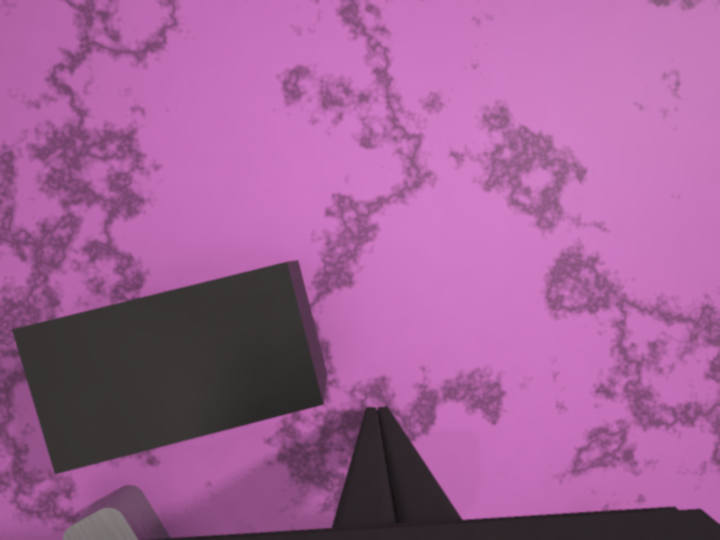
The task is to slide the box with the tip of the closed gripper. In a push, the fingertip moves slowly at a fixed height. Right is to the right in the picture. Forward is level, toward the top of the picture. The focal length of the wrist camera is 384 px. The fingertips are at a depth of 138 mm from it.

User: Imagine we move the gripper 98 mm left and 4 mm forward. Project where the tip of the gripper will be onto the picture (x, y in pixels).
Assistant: [97, 417]

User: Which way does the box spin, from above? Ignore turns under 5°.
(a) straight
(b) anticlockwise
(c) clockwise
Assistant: c

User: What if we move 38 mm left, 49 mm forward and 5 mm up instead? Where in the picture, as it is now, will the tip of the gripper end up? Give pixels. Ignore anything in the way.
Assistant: [267, 287]

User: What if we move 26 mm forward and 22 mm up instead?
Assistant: [383, 370]

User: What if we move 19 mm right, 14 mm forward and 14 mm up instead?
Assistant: [439, 397]
